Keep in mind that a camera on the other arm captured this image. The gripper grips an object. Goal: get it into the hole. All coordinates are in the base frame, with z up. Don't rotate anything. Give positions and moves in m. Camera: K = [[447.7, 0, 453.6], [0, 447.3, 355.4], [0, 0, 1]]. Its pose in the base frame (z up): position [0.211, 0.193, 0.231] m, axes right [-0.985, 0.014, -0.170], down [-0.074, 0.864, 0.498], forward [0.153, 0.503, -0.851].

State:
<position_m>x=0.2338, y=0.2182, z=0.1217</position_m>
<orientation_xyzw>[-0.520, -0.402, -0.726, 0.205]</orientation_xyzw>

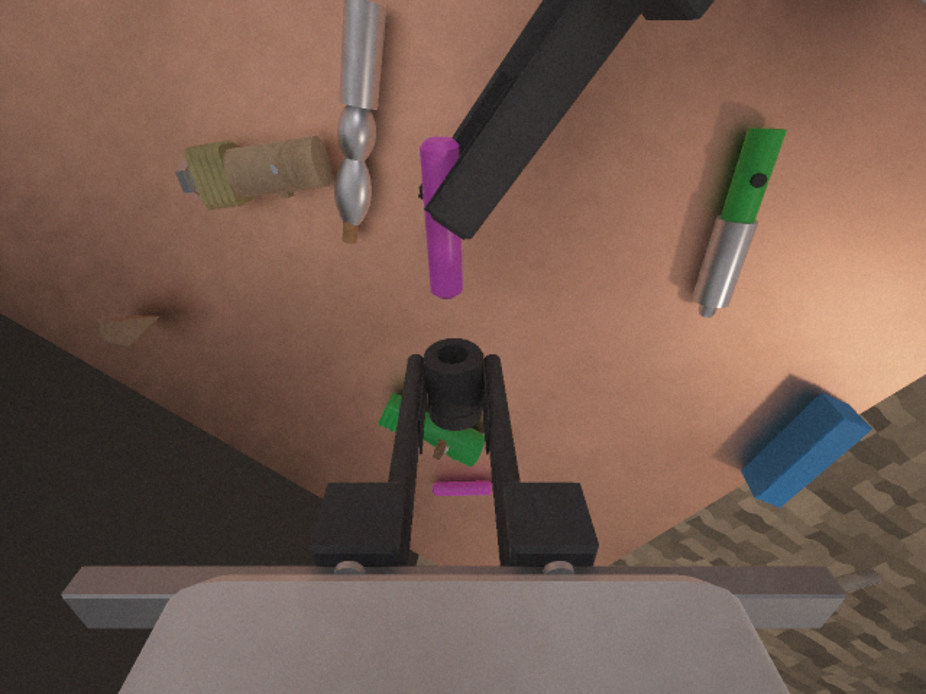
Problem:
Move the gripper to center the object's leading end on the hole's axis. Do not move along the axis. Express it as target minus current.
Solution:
x=-0.0017, y=0.0005, z=0.0041
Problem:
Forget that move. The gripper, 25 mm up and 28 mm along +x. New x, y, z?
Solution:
x=0.2618, y=0.2182, z=0.1467
